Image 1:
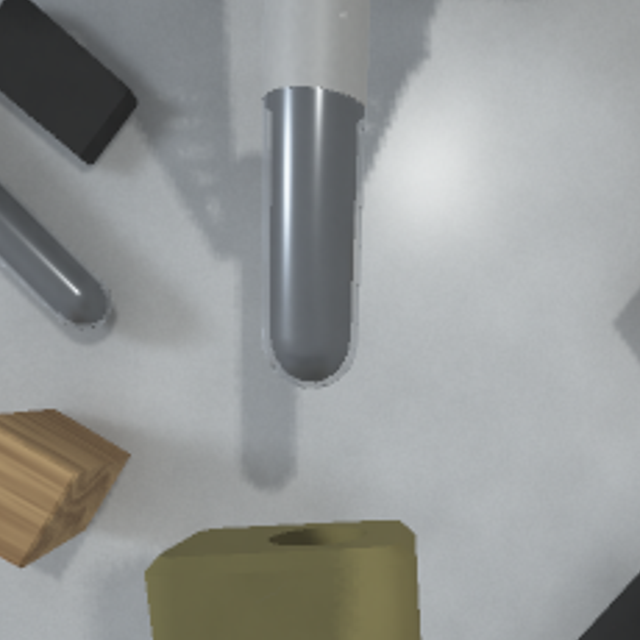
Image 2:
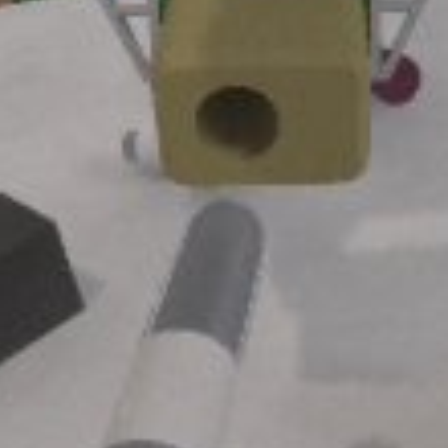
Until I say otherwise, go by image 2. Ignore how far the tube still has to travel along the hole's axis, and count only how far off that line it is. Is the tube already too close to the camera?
No
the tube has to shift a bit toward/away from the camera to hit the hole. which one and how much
toward, 2.9 mm
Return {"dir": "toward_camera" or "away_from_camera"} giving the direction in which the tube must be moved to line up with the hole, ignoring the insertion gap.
{"dir": "toward_camera"}
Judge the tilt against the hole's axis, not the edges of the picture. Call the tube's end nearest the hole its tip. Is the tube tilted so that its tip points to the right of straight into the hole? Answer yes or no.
yes
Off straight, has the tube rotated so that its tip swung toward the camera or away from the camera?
Away from the camera
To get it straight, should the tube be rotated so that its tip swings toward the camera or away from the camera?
Toward the camera
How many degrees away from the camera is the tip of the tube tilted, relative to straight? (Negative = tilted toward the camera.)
2°
